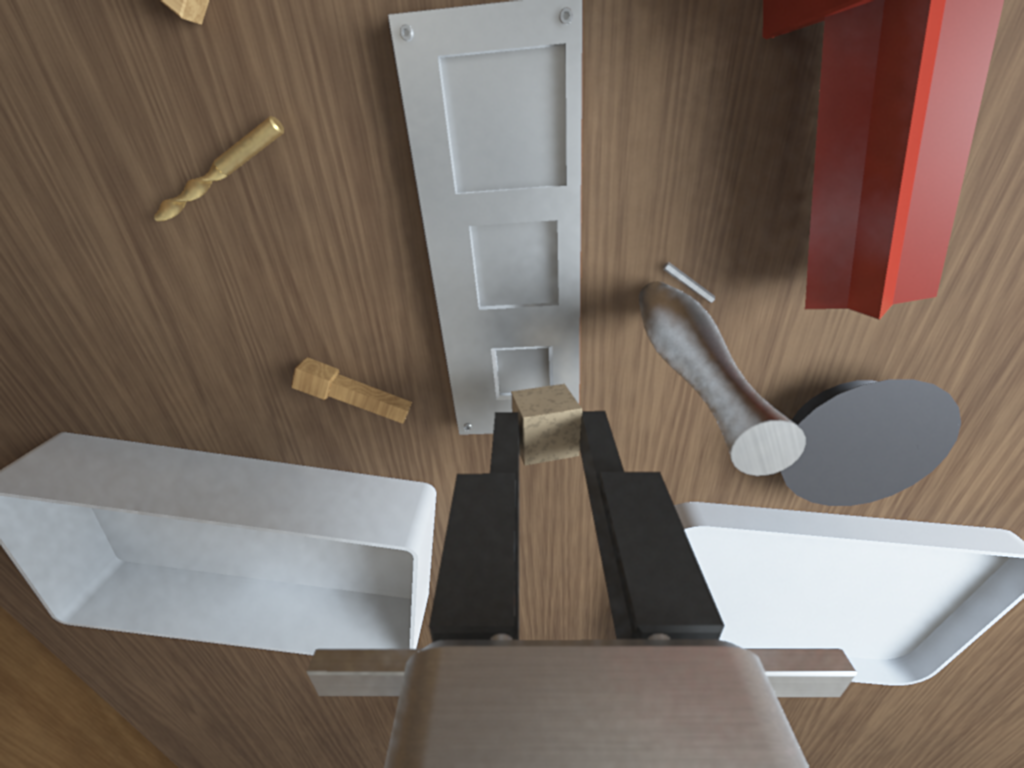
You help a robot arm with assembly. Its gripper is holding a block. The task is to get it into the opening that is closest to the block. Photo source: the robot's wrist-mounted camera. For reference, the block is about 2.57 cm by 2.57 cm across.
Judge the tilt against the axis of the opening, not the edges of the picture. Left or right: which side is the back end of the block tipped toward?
Right
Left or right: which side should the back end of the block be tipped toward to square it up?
Left
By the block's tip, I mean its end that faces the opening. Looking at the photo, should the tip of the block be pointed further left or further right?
It should be pointed further right.
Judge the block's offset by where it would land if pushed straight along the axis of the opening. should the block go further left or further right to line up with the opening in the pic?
further left
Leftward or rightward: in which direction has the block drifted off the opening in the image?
Rightward
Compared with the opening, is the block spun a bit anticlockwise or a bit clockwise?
clockwise
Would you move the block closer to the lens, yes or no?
Yes
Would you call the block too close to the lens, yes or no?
No
